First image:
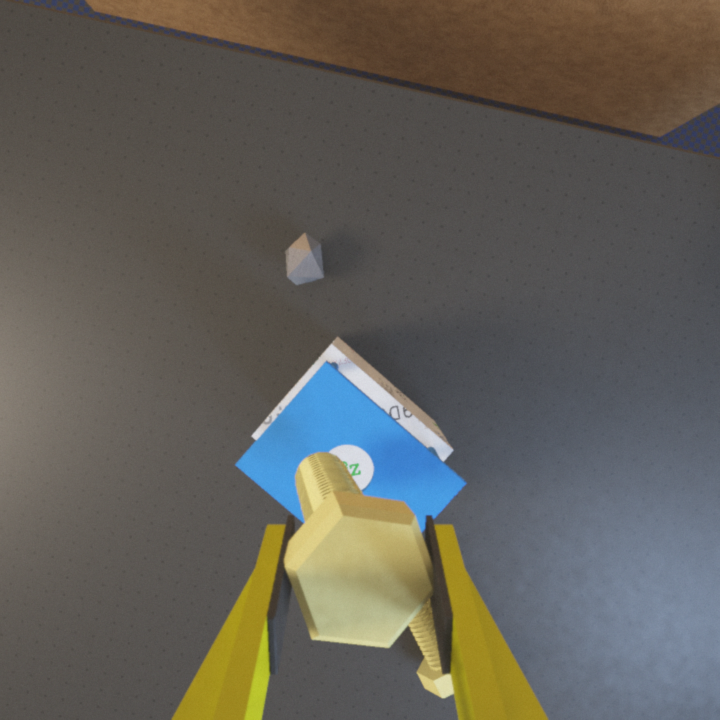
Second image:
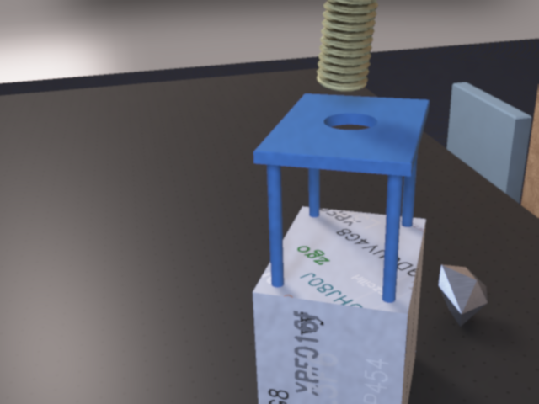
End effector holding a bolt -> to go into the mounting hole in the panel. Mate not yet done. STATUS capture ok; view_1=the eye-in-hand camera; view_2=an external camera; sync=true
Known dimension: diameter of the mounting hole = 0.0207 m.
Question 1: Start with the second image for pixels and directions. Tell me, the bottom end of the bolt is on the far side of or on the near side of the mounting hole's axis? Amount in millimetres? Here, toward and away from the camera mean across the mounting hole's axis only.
far side, 8 mm
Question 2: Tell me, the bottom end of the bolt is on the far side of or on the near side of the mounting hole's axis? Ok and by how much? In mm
far side, 8 mm
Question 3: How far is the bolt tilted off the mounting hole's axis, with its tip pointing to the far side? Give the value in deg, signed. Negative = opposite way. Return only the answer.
+7
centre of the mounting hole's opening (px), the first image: (347, 471)
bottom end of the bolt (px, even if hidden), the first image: (321, 477)
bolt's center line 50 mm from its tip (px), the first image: (339, 519)
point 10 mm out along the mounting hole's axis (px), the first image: (346, 478)
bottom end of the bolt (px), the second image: (341, 81)
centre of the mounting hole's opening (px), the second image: (350, 121)
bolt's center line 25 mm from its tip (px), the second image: (349, 18)
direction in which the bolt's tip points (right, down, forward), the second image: [-0.05, 0.83, 0.55]
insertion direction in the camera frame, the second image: [0.03, 0.90, 0.43]
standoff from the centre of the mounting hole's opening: 13 mm
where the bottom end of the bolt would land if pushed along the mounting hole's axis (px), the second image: (341, 114)
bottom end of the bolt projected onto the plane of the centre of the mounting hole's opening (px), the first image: (323, 468)
